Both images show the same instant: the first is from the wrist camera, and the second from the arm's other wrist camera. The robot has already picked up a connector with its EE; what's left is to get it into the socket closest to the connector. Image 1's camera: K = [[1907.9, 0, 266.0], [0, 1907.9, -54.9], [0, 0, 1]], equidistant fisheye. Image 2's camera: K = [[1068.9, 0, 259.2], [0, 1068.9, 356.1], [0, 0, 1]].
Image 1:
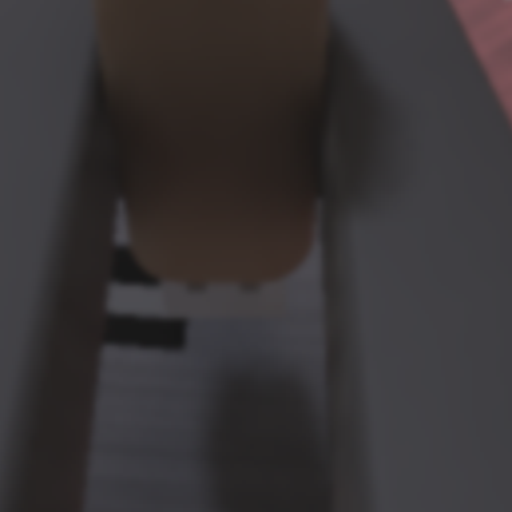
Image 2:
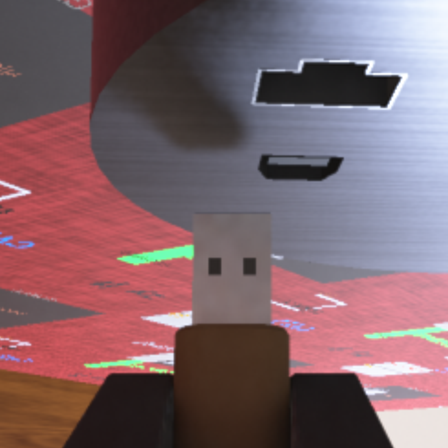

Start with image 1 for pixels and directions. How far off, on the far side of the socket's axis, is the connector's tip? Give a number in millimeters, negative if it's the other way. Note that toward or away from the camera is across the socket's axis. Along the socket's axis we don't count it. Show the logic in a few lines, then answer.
Image 1: tip at (225, 269), socket at (130, 295)
Image 2: tip at (233, 221), socket at (298, 168)
Let g be the gap along the axis, d the offset away from image 1's camera, and s the offset to the right in image 1
s ≈ 6.8 mm
In image 1 it looks 0.7 mm out along the axis: 0.39 g + 0.92 d - 0.06 s = 0.7
In image 2 it looks 5.5 mm out along the axis: 0.95 g + 0.32 d + 0.03 s = 5.5
Solving: g = 6.0 mm, d = -1.4 mm
Final answer: -1.4
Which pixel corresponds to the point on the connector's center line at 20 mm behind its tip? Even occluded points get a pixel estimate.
(219, 134)
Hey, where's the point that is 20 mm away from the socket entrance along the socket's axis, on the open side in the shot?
(109, 170)
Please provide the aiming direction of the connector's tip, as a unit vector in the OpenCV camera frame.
[0.00, 0.55, 0.84]
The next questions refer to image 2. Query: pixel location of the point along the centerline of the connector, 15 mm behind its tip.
(232, 362)
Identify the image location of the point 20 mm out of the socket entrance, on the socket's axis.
(299, 353)
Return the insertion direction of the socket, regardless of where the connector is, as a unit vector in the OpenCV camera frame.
[0.00, -0.99, 0.15]
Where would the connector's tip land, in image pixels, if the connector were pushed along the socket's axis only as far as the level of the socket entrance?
(233, 166)
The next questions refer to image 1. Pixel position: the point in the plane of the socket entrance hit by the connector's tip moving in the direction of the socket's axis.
(227, 303)
